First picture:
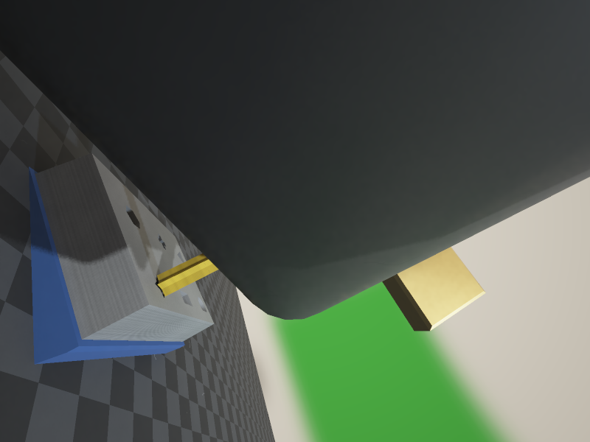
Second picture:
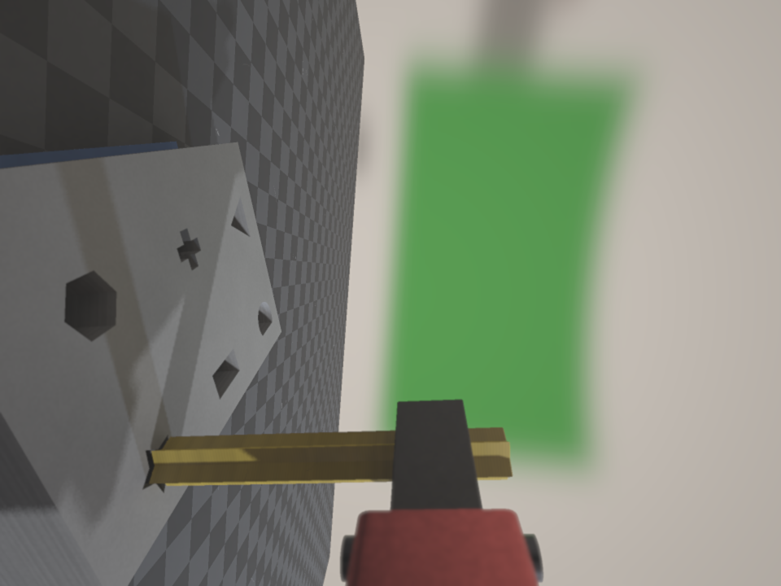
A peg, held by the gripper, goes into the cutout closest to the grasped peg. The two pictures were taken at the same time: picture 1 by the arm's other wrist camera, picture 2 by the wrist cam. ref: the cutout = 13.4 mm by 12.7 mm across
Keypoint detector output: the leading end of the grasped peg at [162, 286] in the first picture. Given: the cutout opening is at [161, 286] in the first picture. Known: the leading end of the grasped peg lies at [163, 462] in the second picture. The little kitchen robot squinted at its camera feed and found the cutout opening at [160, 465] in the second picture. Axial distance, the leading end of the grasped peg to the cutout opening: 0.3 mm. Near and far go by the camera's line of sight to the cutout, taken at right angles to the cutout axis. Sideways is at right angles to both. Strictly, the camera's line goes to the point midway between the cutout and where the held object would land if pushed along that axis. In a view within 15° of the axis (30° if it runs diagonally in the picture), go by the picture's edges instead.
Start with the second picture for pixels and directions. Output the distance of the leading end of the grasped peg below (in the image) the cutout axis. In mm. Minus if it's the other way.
-0.5

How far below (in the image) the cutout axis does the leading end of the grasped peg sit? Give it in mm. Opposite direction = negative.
-0.5

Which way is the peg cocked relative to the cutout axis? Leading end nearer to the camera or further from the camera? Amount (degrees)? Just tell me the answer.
0°

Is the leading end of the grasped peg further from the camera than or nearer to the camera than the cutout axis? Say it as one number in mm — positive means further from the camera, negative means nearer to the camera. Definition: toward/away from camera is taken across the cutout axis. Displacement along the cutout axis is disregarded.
+0.6

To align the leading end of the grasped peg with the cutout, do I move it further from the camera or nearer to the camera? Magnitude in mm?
nearer, 0.6 mm

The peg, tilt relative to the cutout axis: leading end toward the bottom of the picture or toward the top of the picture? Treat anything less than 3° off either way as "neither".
neither

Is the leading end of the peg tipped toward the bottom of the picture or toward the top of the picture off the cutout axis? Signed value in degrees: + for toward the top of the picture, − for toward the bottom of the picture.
+1
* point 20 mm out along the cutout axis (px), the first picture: [200, 266]
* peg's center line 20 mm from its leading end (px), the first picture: [201, 267]
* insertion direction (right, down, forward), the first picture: [-0.86, 0.45, -0.24]
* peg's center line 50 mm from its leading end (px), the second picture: [371, 457]
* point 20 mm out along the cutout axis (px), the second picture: [241, 461]
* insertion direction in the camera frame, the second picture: [-0.99, 0.08, 0.08]
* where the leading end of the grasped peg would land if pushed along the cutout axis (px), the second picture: [162, 462]
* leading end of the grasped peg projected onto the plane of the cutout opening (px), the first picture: [161, 286]

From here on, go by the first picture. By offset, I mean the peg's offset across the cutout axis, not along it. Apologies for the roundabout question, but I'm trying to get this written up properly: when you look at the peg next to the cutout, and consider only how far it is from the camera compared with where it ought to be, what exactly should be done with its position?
Move it closer to the camera

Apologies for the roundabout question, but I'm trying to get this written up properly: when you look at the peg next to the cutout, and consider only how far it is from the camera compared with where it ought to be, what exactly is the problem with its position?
It's too far from the camera

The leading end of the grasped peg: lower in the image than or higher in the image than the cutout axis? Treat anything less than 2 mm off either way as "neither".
neither
